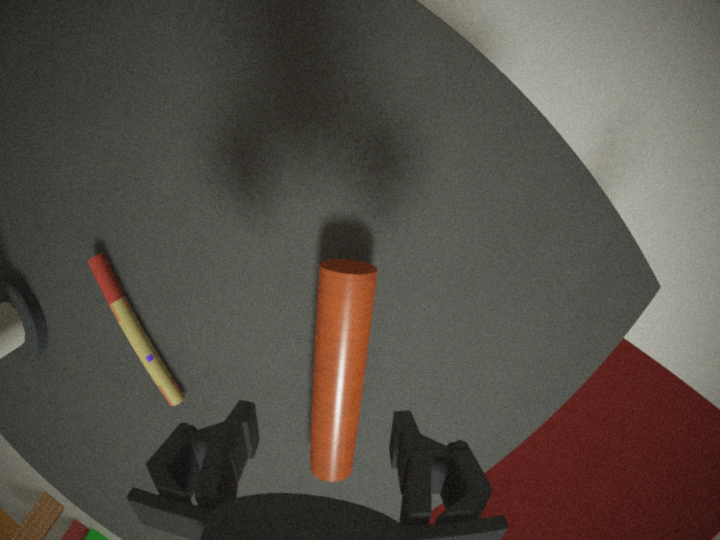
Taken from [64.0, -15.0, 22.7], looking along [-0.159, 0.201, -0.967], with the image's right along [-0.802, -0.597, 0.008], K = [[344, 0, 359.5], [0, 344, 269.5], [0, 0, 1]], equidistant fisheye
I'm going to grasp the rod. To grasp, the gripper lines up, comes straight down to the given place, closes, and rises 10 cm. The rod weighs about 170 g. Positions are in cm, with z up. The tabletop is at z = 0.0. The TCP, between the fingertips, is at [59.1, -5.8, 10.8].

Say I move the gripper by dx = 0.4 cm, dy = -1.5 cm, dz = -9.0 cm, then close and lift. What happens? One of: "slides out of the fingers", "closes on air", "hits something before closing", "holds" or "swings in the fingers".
holds

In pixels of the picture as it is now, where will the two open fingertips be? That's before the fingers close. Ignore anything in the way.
[298, 317] and [389, 321]

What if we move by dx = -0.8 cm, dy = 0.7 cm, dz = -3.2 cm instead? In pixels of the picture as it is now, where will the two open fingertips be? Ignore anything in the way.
[279, 399] and [390, 405]

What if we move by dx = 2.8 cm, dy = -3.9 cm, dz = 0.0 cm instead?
[244, 325] and [399, 333]

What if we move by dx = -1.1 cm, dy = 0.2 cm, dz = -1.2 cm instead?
[279, 419] and [402, 425]
